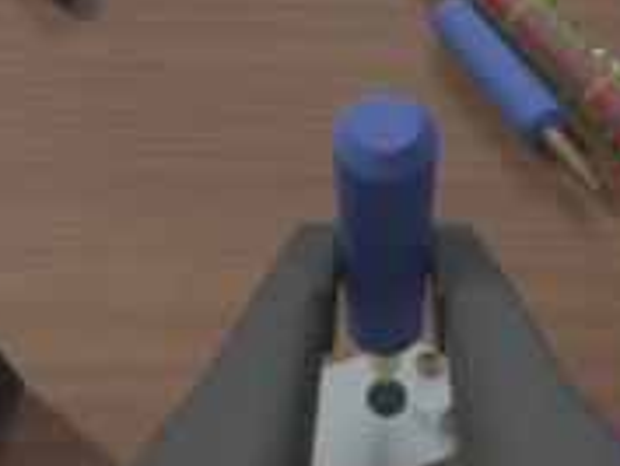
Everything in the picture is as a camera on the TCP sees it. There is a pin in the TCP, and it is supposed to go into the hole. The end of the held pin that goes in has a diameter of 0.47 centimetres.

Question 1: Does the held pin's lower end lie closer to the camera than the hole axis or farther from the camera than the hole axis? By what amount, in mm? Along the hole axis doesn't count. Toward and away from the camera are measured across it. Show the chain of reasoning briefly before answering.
Tip at (385, 383), hole at (386, 397)
Gap along the axis ≈ 3.7 mm
Pushed straight in, it lands at (385, 392)
Its miss has a component of 4.5 px farther from the camera
Scale that way ≈ 5.86 px/mm
Offset = 4.5 / 5.86 = 0.8 mm
=> Farther, 0.8 mm
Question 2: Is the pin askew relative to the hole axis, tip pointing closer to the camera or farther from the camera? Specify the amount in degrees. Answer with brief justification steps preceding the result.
If it were straight, the pin would be seen about 24° from end-on
It's seen about 24° from end-on
Its rear end leans 24 - 24 = 0°
=> 0 deg
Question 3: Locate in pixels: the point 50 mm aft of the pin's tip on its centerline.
(385, 200)
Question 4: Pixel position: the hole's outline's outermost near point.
(386, 417)
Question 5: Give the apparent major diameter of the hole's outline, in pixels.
42 px
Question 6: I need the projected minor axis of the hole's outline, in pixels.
39 px
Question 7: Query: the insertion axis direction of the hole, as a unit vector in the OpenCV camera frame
[0.00, 0.54, 0.84]
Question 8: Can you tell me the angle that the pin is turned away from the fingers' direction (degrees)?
56 deg
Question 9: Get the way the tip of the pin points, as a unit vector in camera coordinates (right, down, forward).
[0.00, 0.54, 0.84]
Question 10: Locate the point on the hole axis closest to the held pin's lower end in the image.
(386, 388)
